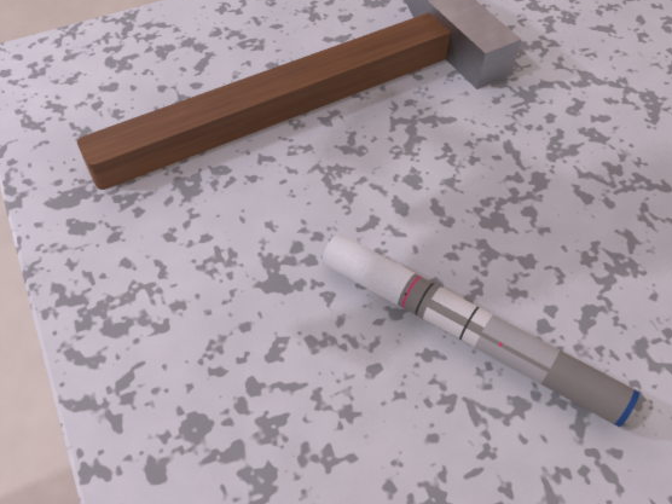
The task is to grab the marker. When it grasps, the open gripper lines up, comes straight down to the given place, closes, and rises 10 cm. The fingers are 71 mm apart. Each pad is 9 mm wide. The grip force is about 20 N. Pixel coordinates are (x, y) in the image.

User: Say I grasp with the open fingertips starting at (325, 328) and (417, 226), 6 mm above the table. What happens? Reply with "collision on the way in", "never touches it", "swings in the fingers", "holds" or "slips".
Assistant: holds
